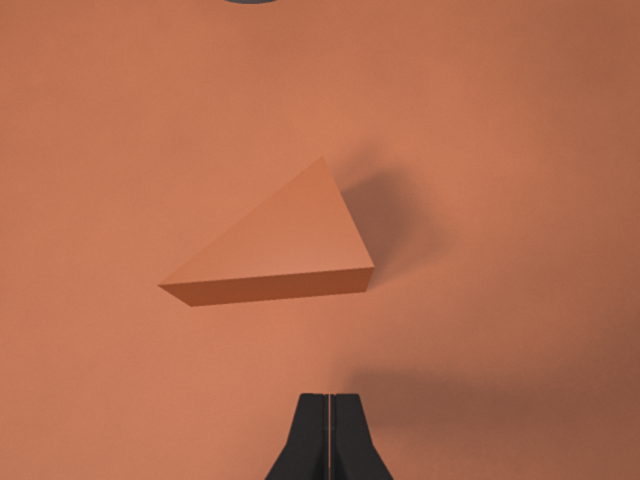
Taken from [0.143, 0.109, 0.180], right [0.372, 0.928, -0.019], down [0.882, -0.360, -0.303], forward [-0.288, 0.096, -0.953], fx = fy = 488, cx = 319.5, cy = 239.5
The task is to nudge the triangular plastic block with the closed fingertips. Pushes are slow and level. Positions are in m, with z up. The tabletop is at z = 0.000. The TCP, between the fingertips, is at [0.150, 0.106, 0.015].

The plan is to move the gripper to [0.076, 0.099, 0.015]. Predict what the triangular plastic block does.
It slides, and turns clockwise by about 40° (seen from above).
